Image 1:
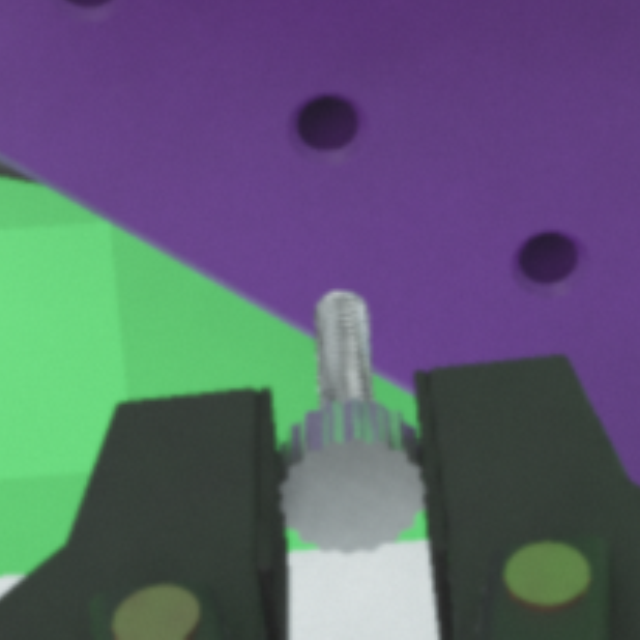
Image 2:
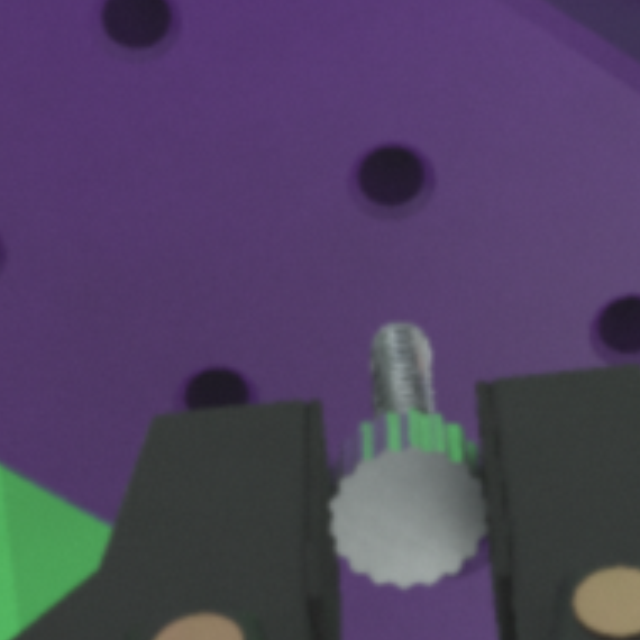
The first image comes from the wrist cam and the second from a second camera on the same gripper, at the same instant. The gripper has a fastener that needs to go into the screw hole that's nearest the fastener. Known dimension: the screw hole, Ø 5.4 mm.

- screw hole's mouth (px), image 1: (328, 129)
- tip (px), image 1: (340, 311)
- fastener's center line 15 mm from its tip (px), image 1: (350, 457)
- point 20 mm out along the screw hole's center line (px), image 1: (336, 268)
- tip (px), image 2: (399, 346)
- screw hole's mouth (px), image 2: (391, 181)
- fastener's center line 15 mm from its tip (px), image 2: (406, 480)
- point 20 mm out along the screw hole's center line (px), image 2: (400, 323)
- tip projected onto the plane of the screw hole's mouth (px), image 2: (389, 171)
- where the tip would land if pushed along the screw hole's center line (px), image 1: (330, 138)
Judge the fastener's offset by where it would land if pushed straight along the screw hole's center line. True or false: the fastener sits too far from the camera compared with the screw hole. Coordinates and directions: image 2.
False
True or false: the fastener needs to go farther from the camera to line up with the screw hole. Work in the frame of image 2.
True
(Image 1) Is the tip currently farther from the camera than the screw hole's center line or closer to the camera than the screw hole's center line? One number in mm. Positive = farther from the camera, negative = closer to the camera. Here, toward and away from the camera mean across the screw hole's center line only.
0.9
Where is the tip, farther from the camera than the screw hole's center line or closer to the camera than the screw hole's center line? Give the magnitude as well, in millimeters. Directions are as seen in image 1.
farther, 0.9 mm
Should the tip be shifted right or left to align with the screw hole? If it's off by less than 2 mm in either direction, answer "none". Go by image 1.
none
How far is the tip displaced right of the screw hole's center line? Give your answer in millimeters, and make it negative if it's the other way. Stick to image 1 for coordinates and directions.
0.1
